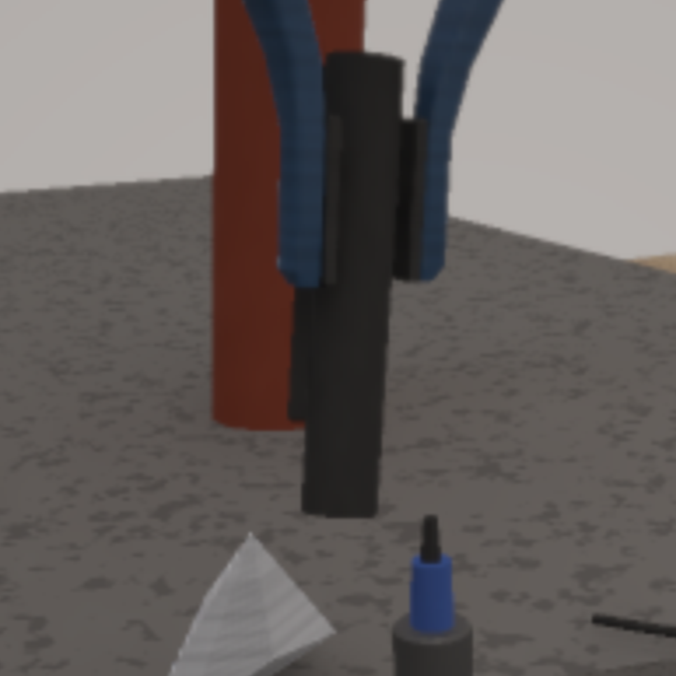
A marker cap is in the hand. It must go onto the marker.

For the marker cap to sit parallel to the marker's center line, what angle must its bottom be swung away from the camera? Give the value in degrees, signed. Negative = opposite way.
12
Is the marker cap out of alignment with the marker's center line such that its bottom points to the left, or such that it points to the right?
Left
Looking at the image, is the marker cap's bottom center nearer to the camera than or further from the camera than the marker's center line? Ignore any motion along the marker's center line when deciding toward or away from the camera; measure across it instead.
Nearer
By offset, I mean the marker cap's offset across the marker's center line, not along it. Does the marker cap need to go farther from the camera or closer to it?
Farther from the camera, by 11 mm.
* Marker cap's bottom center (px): [339, 513]
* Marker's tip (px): [430, 517]
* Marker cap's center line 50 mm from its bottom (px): [362, 114]
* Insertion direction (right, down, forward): [0.02, 0.93, 0.36]
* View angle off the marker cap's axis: 82°
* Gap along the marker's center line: 5 mm
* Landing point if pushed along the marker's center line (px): [340, 550]
